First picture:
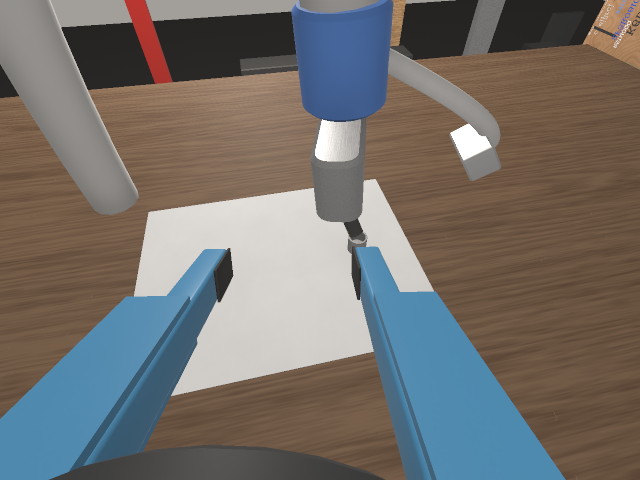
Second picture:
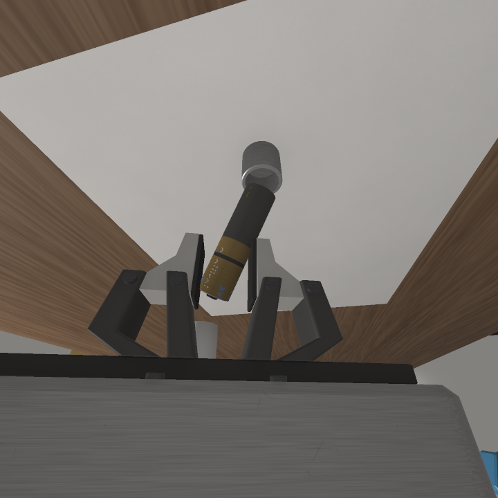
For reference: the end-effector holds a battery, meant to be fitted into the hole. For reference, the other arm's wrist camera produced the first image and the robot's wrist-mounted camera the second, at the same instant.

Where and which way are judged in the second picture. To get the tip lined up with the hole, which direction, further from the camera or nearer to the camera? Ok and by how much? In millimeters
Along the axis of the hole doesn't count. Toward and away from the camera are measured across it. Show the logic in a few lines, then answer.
The second picture: tip at (261, 191), hole at (261, 182)
The first picture: tip at (356, 233), hole at (357, 236)
Let g be the gap along the axis, d the offset away from the second picture's camera, and s the offset to the right in the second picture
s ≈ -0.5 mm
In the second picture it looks 4.0 mm out along the axis: 0.64 g + 0.77 d = 4.0
In the first picture it looks 2.7 mm out along the axis: 0.67 g - 0.17 d - 0.72 s = 2.7
Solving: g = 4.0 mm, d = 1.9 mm
=> nearer, 1.9 mm
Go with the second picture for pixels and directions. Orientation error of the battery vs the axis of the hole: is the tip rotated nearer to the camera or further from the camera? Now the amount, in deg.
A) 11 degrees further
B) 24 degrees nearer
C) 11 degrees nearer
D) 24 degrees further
B
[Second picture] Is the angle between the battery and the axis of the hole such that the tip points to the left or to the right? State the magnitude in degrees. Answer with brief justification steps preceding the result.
Tip at (261, 191)
50 mm back along its center line: (212, 294)
If it were straight, that would be at (264, 295)
The difference has a component of 58.0 px to the left
At about 2.65 px/mm, that's 58.0 / 2.65 = 21.9 mm
Its rear end leans asin(21.9 / 50) = 26° that way, so its tip points to the right
=> right, 26 degrees
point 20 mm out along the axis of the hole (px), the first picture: (359, 222)
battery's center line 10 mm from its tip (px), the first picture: (352, 224)
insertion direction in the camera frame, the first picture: [0.01, 0.66, 0.75]
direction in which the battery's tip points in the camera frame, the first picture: [0.40, 0.85, 0.34]
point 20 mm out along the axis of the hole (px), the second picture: (263, 215)
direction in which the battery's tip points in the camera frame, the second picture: [0.41, -0.90, 0.14]
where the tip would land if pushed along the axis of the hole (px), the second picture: (261, 185)
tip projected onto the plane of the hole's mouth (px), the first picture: (355, 236)
